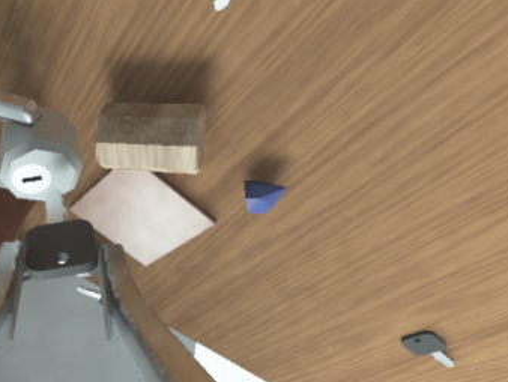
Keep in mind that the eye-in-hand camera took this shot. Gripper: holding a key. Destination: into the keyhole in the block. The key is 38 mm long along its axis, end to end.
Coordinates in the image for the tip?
(55, 191)

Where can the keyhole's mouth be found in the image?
(31, 179)

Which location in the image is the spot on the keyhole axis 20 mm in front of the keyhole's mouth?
(34, 223)

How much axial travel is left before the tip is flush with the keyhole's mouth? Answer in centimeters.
0.49 cm

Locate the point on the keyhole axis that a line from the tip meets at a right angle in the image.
(32, 189)

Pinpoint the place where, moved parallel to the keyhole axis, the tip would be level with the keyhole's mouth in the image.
(54, 181)

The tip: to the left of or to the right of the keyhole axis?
Right

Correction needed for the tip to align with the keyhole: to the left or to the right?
Left

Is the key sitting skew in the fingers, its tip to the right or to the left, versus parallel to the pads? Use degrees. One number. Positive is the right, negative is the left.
-4

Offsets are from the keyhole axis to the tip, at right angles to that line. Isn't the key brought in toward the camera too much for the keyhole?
No

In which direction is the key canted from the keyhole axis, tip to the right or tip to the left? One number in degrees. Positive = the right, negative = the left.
1

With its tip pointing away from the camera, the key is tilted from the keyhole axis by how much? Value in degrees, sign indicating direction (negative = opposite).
10

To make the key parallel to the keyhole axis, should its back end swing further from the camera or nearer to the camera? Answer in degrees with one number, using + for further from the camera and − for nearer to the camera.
10

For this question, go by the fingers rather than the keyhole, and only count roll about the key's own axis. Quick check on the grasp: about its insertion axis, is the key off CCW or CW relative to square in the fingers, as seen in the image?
CCW

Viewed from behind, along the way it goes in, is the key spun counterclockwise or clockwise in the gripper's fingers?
counterclockwise
